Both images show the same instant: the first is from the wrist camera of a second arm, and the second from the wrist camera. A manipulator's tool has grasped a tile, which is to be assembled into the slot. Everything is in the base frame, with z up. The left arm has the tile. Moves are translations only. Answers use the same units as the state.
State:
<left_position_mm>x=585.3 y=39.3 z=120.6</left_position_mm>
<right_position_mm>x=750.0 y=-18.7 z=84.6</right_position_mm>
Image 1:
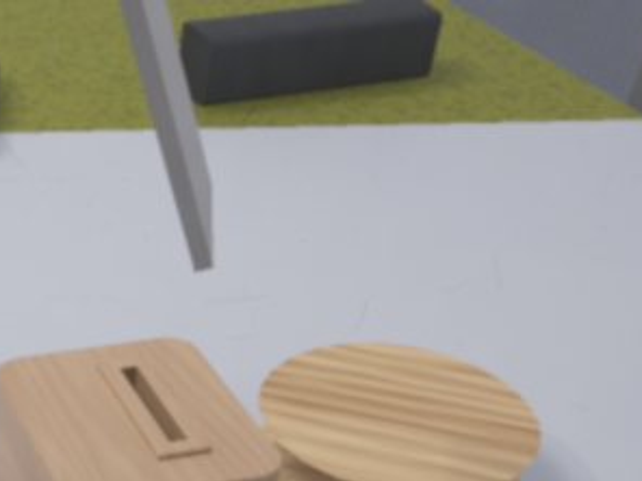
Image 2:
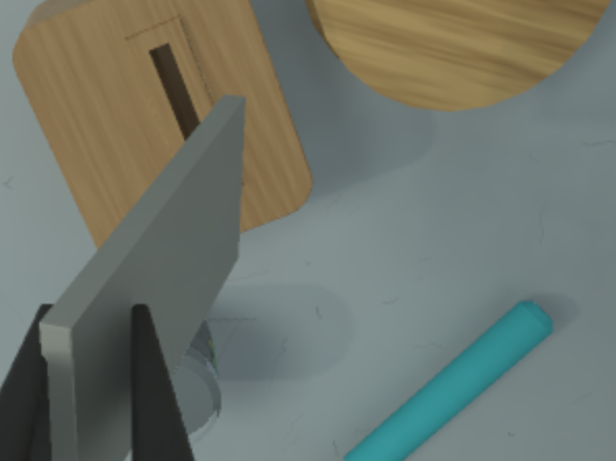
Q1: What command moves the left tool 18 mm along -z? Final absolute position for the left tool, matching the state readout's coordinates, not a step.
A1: x=585.3 y=39.3 z=102.6
